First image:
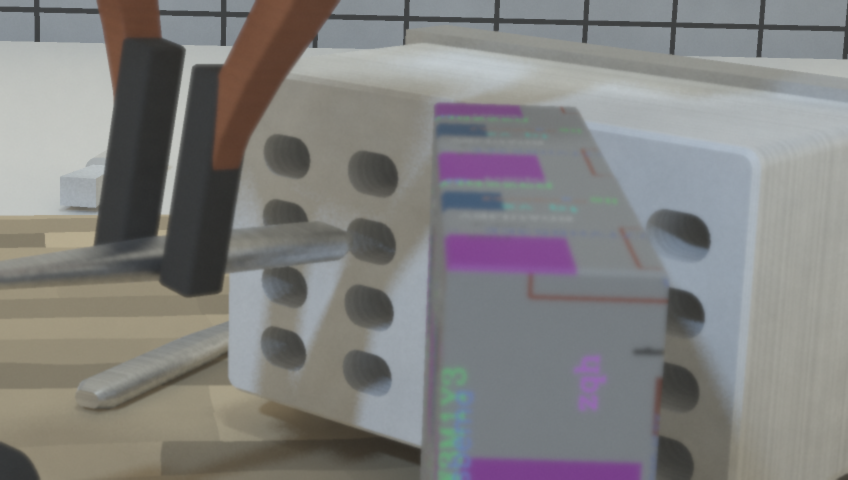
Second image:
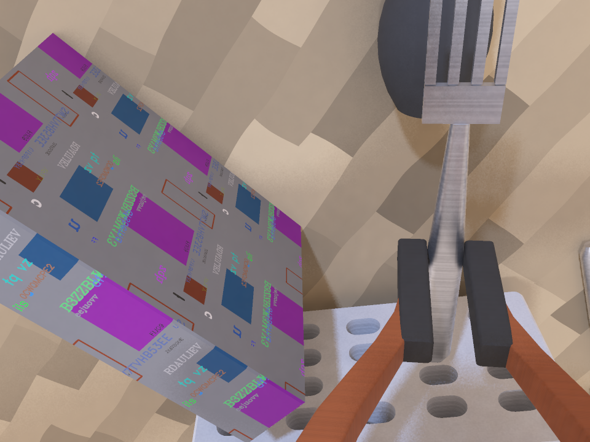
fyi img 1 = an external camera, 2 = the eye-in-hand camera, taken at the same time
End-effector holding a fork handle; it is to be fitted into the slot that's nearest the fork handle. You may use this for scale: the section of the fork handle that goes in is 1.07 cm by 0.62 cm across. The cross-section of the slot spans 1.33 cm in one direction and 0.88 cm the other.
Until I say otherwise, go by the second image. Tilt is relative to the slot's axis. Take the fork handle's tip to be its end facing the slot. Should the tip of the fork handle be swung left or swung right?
It should be swung right.
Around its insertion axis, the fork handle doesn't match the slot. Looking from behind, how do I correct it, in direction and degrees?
Counter-clockwise by 8°
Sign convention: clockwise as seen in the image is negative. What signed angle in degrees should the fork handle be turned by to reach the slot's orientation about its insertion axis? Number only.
8
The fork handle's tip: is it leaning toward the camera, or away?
away
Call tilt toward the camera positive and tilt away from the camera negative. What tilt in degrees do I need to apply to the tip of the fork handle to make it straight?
+4°
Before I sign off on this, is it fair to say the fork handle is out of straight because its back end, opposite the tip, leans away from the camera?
No
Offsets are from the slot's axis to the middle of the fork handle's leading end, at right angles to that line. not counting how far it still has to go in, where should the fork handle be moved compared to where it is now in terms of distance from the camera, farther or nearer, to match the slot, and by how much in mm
farther, 3.2 mm
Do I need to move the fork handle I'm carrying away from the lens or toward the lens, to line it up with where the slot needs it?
I need to move it away from the lens.
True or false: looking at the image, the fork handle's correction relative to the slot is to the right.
True
